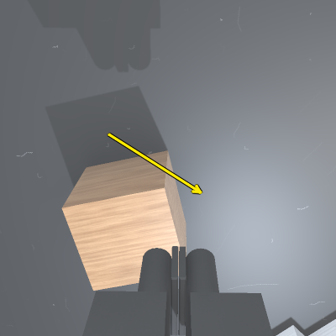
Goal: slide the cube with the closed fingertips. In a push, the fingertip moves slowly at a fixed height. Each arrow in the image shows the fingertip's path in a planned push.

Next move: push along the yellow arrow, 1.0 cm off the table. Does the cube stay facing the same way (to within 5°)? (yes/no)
no
